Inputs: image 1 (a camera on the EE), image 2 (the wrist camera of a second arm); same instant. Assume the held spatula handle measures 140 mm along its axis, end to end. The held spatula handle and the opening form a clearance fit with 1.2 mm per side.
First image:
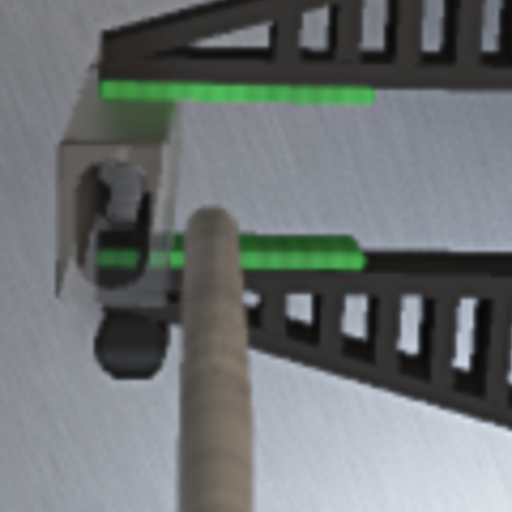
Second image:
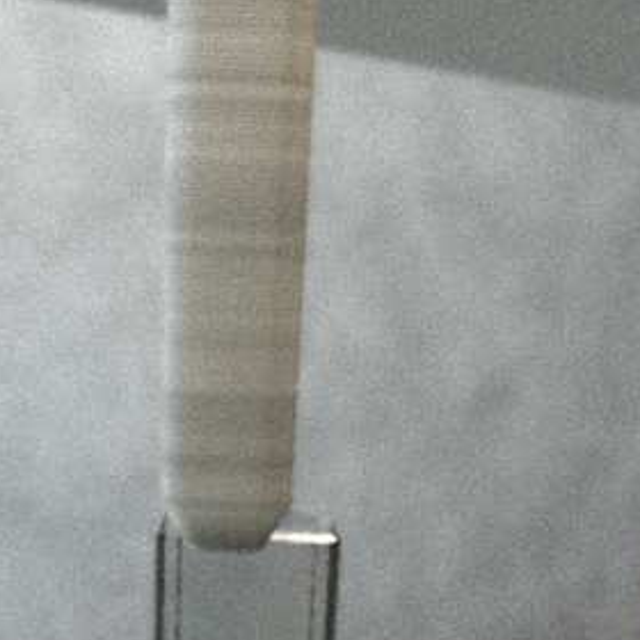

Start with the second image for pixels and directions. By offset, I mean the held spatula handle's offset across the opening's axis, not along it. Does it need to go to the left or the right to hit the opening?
right

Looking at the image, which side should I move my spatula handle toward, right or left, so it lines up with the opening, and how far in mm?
Right, 2.1 mm

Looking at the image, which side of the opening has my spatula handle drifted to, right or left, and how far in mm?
Left, 2.1 mm

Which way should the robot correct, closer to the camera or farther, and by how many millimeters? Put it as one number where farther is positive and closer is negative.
+10.0 mm

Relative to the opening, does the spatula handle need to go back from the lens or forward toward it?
Back from the lens, 10.0 mm.

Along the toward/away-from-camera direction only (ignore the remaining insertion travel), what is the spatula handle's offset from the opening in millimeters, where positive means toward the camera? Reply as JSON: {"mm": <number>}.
{"mm": 10.0}
